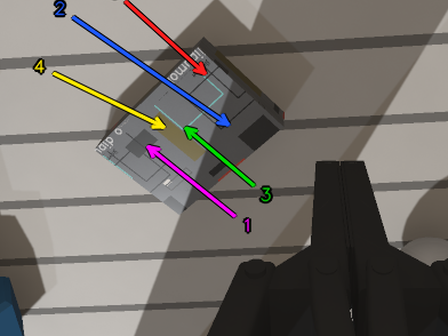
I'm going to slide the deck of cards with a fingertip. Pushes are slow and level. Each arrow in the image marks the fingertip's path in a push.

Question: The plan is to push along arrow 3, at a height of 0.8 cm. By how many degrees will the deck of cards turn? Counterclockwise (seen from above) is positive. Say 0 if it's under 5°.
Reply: 0
